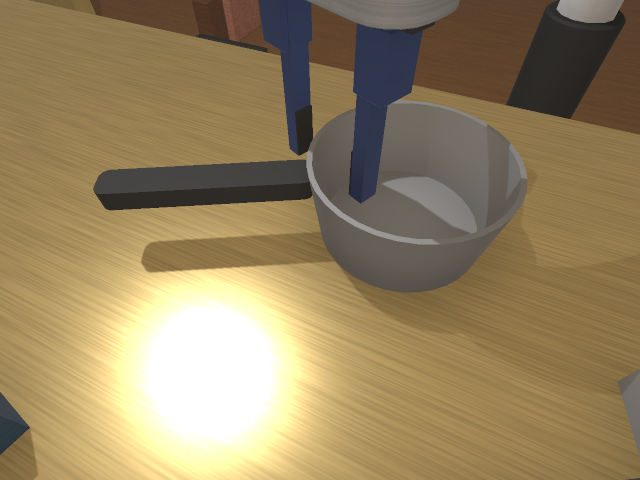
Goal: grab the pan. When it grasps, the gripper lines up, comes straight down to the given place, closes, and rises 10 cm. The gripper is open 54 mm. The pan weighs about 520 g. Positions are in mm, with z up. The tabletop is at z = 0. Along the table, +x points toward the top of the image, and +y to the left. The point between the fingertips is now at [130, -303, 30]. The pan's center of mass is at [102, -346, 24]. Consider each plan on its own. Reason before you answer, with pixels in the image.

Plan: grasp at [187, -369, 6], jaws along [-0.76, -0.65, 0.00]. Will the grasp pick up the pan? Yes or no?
Open fingertips: [381, 132] and [428, 161]
Their height above the table: 6 mm
Way in: a finger hits the pan at [438, 106].
Answer: No

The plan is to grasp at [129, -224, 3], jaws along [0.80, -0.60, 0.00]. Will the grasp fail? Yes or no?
Open fingertips: [202, 219] and [251, 179]
Their height above the table: 3 mm
Way in: a finger hits the pan at [186, 168].
Answer: Yes
